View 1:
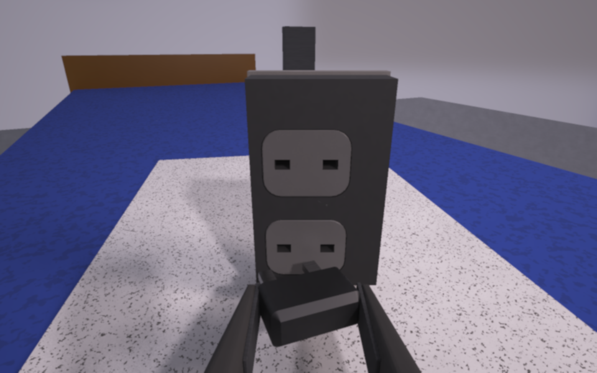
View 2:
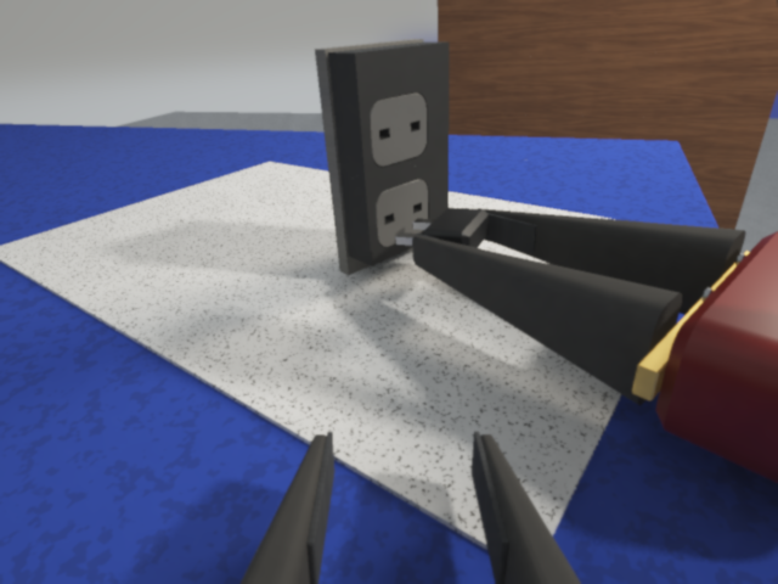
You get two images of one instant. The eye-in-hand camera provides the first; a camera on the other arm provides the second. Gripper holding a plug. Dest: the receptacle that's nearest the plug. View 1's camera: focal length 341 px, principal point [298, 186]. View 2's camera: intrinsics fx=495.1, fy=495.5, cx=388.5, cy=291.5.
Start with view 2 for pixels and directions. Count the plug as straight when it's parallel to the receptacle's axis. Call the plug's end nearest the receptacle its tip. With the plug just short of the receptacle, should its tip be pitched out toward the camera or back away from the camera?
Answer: Back away from the camera
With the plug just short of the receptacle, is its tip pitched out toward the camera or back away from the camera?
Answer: Out toward the camera
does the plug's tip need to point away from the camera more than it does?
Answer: yes
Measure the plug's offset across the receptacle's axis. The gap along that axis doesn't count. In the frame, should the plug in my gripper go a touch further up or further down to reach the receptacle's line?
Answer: up
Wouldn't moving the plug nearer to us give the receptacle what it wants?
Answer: No
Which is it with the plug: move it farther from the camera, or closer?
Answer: Move it farther from the camera, 5.9 mm.
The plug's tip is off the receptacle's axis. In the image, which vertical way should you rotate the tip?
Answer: Up
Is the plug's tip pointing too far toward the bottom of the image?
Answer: Yes
